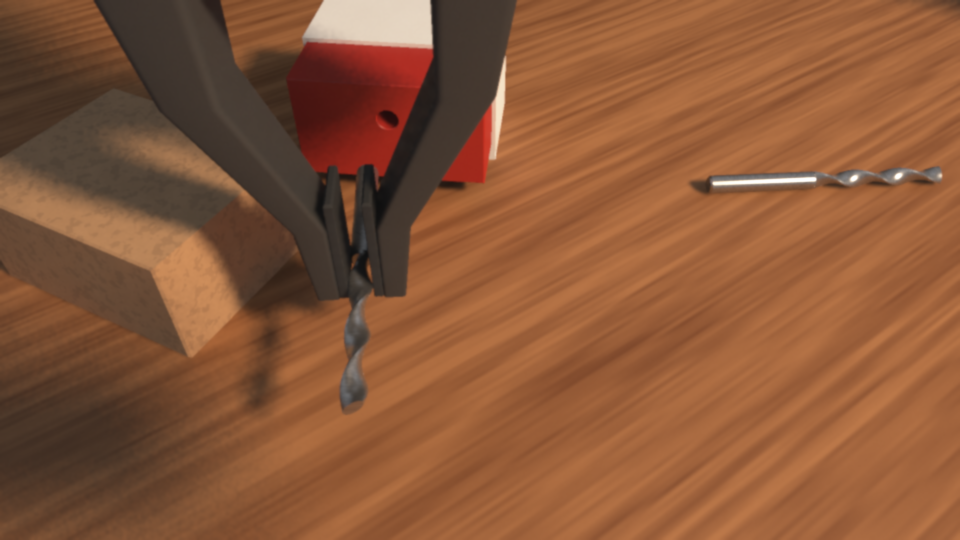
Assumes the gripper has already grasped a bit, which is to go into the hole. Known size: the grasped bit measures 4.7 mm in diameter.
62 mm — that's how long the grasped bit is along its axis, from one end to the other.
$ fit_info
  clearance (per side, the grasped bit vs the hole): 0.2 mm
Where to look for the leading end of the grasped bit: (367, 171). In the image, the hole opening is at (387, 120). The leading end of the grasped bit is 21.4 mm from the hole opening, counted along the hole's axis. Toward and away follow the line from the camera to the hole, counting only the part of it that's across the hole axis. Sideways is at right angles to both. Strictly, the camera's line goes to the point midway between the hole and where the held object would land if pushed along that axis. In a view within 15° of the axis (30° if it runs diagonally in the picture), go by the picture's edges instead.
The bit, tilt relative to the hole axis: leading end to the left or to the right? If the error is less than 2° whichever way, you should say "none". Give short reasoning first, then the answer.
Leading end at (367, 171)
50 mm back along its center line: (356, 348)
If it were straight, that would be at (304, 347)
The difference has a component of 49.6 px to the right
At about 5.87 px/mm, that's 49.6 / 5.87 = 8.4 mm
Its tail end leans asin(8.4 / 50) = 10° that way, so its leading end points to the left
So: Left

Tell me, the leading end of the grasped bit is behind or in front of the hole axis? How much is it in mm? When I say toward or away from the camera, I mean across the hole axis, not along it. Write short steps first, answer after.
Leading end at (367, 171), hole at (387, 120)
Gap along the axis ≈ 21.4 mm
Pushed straight in, it lands at (387, 117)
Its miss has a component of 1.9 px toward the viewer
Scale that way ≈ 3.41 px/mm
Offset = 1.9 / 3.41 = 0.6 mm
So: 0.6 mm in front

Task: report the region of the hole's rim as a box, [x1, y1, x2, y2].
[376, 110, 398, 129]

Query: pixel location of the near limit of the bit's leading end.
(369, 165)

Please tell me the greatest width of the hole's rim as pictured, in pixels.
22

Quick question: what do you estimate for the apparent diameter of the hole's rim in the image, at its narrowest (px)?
17

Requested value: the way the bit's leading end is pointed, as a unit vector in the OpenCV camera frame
[-0.07, -0.70, 0.71]
